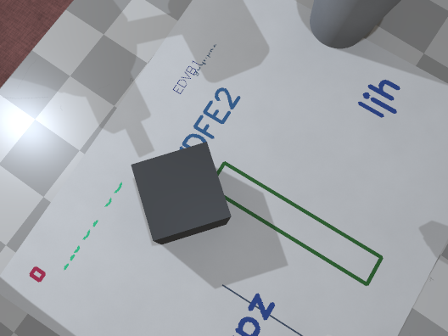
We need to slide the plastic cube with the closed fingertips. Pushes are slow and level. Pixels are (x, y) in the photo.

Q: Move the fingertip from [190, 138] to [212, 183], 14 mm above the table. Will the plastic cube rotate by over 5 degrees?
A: Yes.
